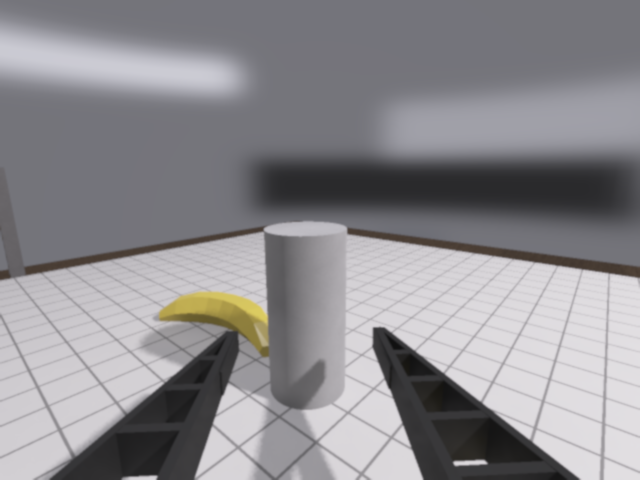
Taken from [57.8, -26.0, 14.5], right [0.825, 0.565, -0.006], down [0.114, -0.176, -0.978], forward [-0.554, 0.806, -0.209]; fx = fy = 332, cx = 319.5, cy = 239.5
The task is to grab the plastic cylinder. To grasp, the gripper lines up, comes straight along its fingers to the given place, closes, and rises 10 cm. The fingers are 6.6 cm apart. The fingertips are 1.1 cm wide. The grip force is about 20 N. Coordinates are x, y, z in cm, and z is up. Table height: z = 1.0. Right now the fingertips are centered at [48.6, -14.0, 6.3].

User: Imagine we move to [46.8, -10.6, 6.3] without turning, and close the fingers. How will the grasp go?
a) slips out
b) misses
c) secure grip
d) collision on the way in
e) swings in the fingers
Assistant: c

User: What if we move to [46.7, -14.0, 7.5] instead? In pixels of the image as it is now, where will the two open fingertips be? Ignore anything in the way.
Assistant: [211, 307] and [339, 304]

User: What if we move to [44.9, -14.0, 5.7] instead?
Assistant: [193, 330] and [311, 327]

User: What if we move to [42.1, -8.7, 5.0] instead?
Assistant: [234, 301] and [323, 298]

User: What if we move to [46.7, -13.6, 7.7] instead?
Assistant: [217, 302] and [342, 299]
